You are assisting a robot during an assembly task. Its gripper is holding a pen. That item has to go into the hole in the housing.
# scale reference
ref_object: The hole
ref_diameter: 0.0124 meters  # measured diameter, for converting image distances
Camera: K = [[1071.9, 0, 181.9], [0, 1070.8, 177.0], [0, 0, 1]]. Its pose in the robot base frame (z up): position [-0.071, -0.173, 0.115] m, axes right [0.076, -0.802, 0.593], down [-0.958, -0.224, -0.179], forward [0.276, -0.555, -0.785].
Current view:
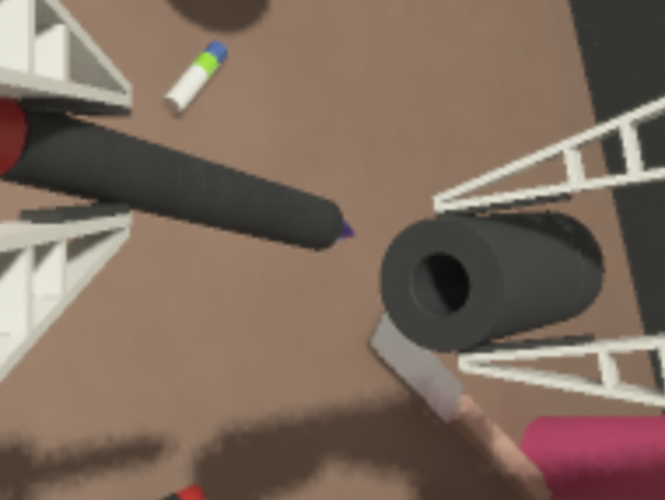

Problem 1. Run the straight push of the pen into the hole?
Not yet. Tilt the pen's tail end 8 degrees down in the image and 8 degrees farther from the camera, pivoting on its leading end. Move the pen 12 mm down in the image and 17 mm closer to the camera. Then slide it straight in.
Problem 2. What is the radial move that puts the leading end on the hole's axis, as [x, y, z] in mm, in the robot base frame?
[-11.4, -7.1, 16.5]
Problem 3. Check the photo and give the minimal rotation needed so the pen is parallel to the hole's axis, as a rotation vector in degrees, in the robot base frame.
[-8, -4, 7]
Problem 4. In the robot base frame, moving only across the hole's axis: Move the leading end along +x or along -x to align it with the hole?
-x
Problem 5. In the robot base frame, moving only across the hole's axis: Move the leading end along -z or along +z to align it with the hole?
+z
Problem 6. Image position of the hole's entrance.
(439, 285)
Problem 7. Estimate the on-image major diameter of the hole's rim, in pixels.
63 px
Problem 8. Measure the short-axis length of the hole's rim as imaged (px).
56 px
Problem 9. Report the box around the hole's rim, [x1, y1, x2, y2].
[410, 253, 468, 316]
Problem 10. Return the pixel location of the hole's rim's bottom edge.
(443, 316)
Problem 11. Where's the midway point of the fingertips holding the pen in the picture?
(113, 160)
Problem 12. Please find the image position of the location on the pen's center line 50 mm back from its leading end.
(234, 201)
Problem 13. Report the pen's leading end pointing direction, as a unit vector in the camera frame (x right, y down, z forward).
[0.54, 0.15, 0.83]
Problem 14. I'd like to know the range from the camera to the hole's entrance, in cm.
22.0 cm
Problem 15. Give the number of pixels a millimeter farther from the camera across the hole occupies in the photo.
4.6
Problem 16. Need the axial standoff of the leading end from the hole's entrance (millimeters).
1 mm
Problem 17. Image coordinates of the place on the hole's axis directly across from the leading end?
(436, 285)
